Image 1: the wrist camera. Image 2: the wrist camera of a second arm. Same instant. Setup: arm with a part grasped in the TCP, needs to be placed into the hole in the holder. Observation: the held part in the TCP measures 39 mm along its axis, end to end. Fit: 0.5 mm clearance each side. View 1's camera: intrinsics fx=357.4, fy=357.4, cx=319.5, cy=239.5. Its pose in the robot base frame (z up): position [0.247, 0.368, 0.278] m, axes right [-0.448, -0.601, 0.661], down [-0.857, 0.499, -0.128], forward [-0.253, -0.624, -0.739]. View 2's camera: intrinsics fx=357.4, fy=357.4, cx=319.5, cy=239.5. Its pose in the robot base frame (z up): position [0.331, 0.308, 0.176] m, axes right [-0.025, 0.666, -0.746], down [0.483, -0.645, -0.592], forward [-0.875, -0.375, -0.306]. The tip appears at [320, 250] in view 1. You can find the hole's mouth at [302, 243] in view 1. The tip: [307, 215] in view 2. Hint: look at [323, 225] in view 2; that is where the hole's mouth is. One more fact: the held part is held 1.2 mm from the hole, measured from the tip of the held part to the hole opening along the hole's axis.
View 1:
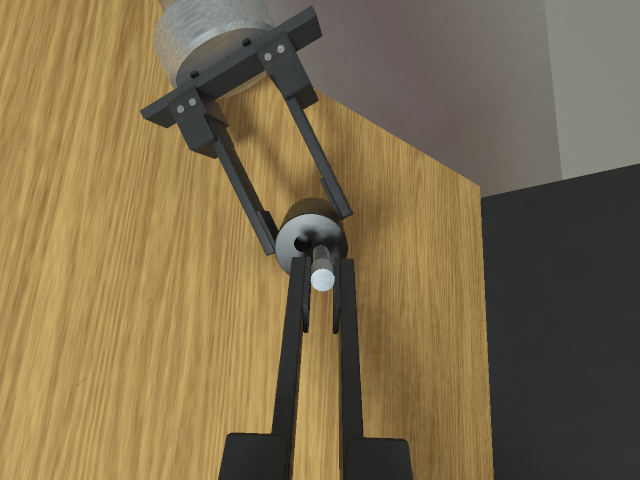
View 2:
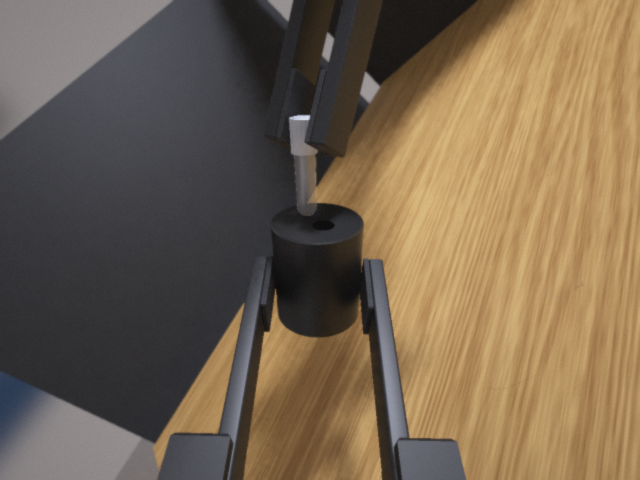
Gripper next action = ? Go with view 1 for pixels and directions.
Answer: Move the part 9.5 mm left and 2.6 mm towards the camera. Then guide it straight in.
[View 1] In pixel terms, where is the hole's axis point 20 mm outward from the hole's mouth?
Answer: [300, 256]
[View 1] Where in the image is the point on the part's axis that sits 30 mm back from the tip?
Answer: [322, 272]
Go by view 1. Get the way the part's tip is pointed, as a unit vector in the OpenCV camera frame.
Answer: [-0.02, -0.28, 0.96]
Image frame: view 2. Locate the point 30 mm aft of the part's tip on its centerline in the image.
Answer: [304, 142]
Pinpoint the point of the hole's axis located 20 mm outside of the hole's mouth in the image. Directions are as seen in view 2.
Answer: [323, 177]
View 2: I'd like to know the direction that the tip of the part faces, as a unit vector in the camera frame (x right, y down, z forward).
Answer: [0.03, 0.88, 0.47]
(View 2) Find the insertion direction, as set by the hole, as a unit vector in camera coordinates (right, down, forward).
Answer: [0.01, 0.88, 0.48]
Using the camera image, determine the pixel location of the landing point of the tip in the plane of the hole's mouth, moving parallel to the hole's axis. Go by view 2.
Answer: [307, 217]
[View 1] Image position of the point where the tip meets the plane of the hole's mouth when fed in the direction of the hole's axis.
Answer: [320, 250]
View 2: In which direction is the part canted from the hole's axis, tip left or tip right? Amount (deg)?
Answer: Right, 1 degree
